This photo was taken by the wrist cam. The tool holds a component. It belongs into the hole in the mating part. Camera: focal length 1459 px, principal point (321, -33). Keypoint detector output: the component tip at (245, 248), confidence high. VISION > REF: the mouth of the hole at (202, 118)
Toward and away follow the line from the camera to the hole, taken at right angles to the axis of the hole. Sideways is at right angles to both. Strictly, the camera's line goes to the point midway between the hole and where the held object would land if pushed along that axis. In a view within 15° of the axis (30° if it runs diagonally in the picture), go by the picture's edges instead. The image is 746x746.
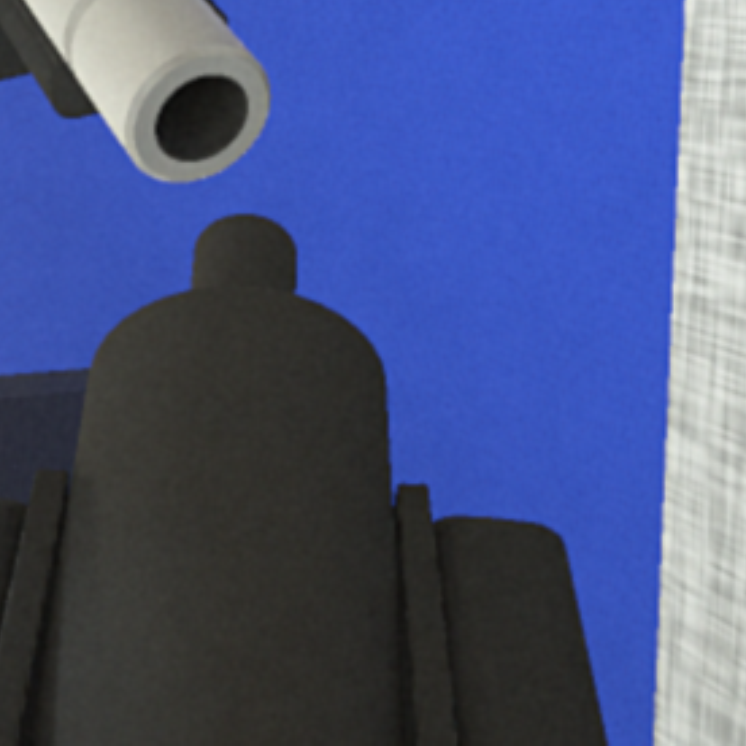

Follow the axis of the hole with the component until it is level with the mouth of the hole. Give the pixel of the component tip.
(148, 114)

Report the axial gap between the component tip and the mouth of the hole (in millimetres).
12.7

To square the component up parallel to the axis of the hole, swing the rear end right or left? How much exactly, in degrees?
27 degrees right

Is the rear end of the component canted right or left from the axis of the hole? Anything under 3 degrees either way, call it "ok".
Left

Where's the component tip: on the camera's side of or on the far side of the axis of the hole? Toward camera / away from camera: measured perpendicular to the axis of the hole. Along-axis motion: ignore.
Camera's side

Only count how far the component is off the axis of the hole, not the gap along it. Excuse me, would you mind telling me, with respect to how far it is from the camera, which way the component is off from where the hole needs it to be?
Too near the camera

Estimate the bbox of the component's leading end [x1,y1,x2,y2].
[194, 211, 296, 284]

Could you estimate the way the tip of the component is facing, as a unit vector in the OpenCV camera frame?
[0.00, -0.57, 0.82]

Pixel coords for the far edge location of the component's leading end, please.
(267, 281)

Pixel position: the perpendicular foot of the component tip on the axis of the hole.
(304, 250)

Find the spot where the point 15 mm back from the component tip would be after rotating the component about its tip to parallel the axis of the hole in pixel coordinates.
(402, 466)

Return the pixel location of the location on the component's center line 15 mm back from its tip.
(231, 525)

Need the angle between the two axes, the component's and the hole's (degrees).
28
